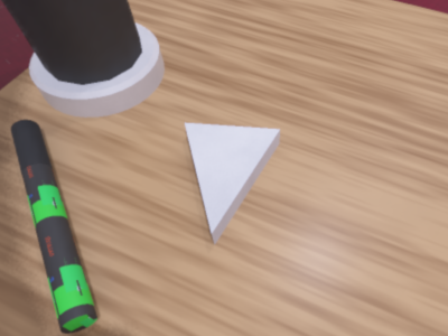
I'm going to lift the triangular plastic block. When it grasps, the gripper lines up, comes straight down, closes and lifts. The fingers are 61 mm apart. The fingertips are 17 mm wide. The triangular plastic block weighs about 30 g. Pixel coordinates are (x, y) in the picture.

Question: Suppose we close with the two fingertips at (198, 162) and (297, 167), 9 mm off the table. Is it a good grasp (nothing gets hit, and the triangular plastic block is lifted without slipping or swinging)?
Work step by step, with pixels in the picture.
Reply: Way in: a finger hits the triangular plastic block at (195, 146).
Answer: No.
